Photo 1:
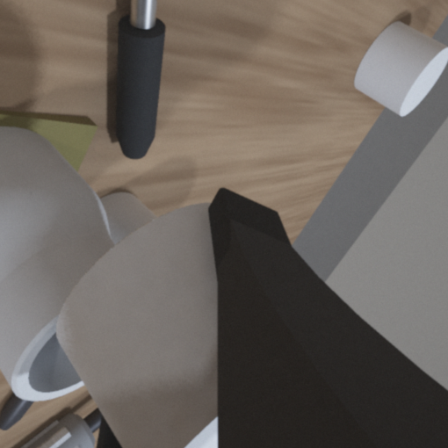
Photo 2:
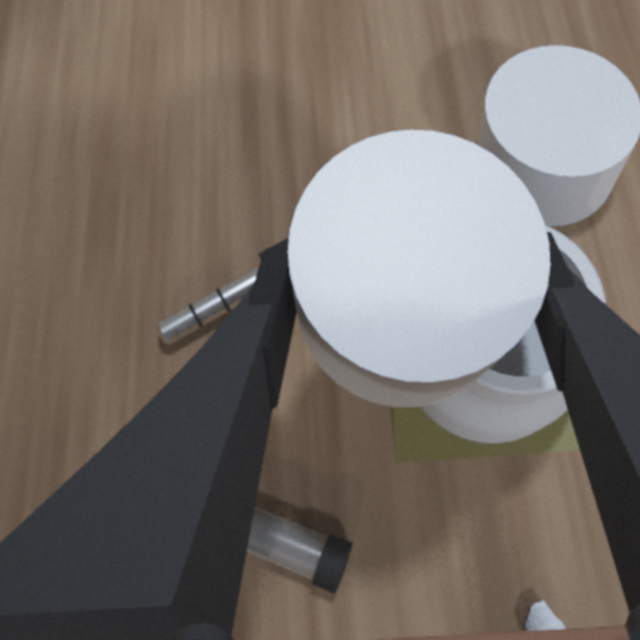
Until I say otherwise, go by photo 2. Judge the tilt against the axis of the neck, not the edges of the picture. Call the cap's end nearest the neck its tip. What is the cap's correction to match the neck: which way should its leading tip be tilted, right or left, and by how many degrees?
Right, 4 degrees
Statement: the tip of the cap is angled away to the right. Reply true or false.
false
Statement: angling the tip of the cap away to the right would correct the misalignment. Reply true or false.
true
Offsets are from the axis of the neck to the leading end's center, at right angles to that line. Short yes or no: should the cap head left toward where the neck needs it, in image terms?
No
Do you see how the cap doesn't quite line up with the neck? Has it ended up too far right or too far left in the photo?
It's ended up too far left.
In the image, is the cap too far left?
Yes
